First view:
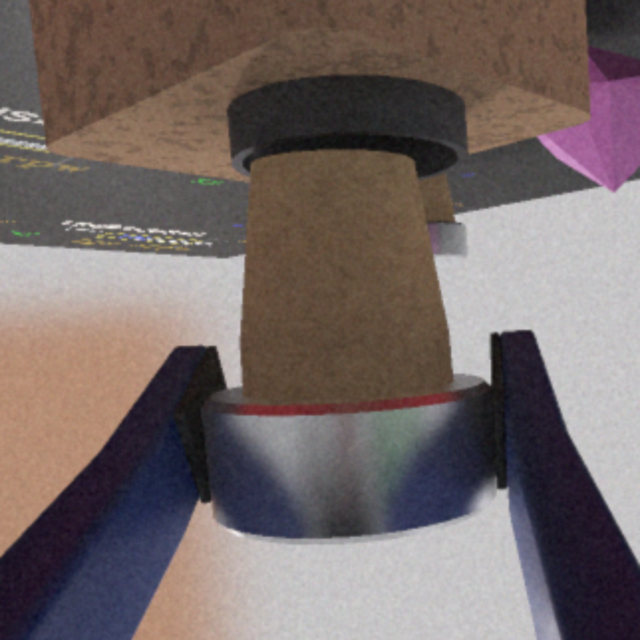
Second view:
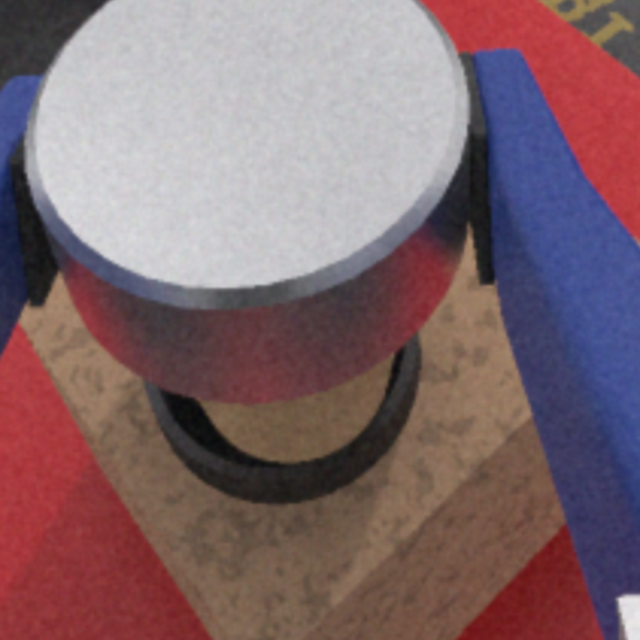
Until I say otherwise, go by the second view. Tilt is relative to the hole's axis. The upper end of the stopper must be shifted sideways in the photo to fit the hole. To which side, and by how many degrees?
Left, 2°
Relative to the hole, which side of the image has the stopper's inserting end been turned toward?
Left
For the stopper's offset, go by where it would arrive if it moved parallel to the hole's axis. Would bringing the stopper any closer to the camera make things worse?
Yes
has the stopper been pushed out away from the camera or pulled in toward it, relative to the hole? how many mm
pulled in toward the camera, 4.0 mm
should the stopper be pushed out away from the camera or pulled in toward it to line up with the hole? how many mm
pushed out away from the camera, 4.0 mm
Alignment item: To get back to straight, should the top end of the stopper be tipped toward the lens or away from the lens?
The top end should be tipped 4° toward the lens.
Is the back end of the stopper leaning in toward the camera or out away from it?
away
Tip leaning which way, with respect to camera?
Toward the camera.
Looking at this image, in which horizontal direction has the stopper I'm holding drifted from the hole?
To the right.
